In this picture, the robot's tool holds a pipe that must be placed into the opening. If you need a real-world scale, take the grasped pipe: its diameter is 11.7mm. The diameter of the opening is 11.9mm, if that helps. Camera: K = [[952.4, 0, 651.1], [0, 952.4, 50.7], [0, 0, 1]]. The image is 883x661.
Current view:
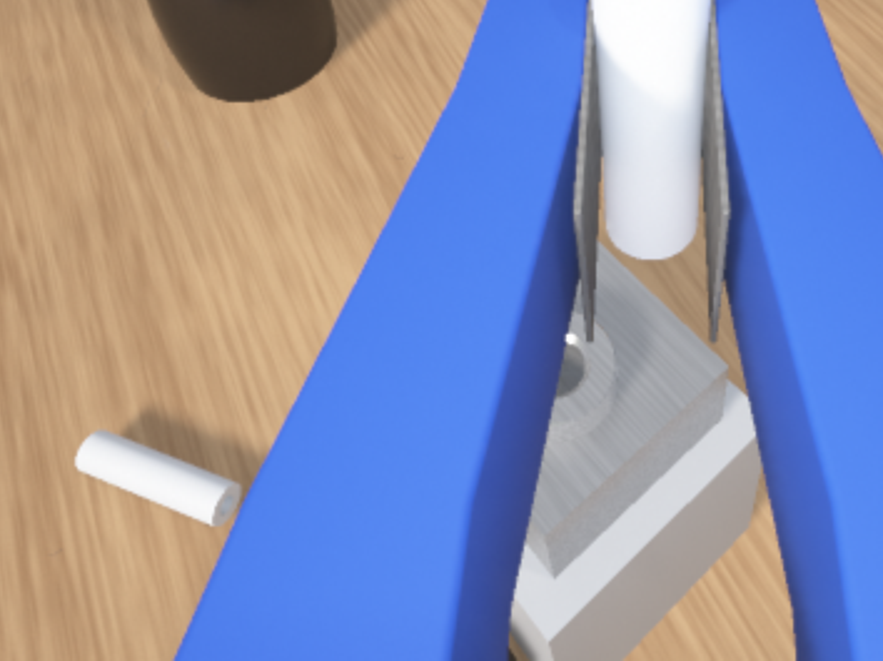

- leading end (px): [651, 220]
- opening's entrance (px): [555, 364]
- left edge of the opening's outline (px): [526, 367]
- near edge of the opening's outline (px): [557, 392]
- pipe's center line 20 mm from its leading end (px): [651, 117]
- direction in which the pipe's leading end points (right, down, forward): [0.00, 0.71, 0.71]
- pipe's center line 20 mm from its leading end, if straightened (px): [651, 117]
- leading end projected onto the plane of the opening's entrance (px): [651, 468]
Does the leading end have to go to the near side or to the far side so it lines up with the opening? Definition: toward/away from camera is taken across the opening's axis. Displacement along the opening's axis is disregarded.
far side
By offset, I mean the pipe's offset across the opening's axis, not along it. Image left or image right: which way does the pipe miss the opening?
Image right
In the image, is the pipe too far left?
No
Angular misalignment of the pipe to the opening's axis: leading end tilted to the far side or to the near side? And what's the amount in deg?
0.0°
